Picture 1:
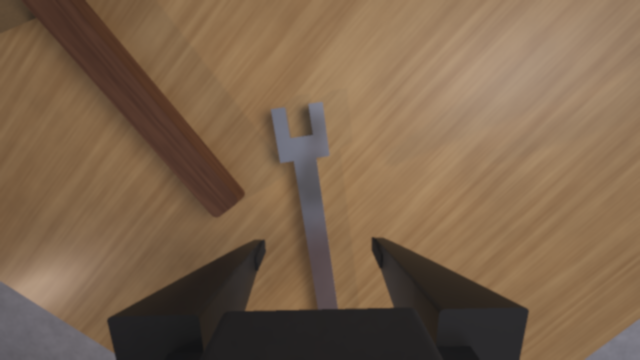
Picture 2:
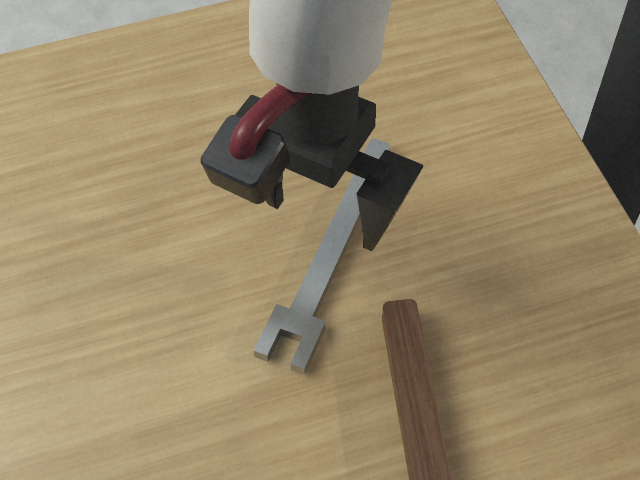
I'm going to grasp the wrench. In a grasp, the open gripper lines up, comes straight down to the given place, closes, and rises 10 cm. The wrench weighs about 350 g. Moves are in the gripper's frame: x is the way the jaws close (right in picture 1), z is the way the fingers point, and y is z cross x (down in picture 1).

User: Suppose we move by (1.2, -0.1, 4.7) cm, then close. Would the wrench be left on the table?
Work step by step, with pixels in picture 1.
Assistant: Open fingertips: (291, 218) and (373, 216)
Their height above the table: 0.4 cm
Way in: clear.
The fingers overlap it by 0.7 cm from their tips.
Width at the pads: 1.7 cm
Once gripped, the pads press on it head-on.
Weight: about 350 g
Center of mass: (315, 223), 0.5 cm horizontally from the middle of where it's gripped
The pads can hold that.
Answer: No

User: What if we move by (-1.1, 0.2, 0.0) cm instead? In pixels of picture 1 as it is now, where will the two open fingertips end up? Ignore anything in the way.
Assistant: (249, 248) and (355, 246)

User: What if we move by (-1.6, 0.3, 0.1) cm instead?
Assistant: (241, 249) and (346, 247)
